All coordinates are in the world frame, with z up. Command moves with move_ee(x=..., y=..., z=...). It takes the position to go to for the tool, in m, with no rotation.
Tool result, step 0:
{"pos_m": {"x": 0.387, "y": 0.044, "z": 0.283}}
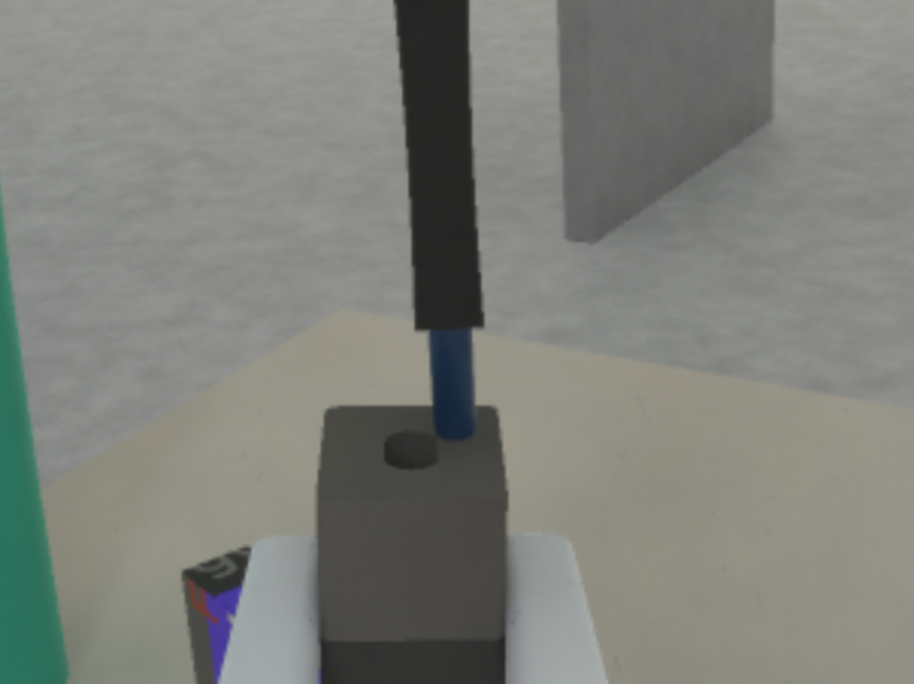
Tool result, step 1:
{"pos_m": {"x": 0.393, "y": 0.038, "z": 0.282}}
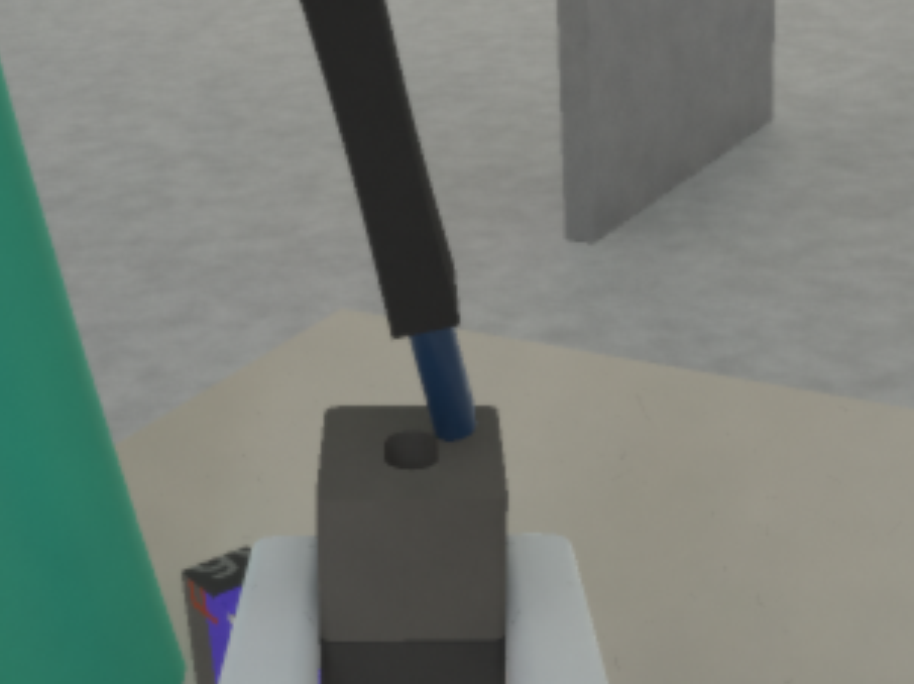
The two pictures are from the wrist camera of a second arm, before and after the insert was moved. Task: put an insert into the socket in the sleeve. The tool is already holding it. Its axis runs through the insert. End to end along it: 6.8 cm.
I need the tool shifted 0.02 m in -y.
move_ee(x=0.393, y=0.018, z=0.282)
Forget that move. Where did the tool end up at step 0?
{"x": 0.387, "y": 0.044, "z": 0.283}
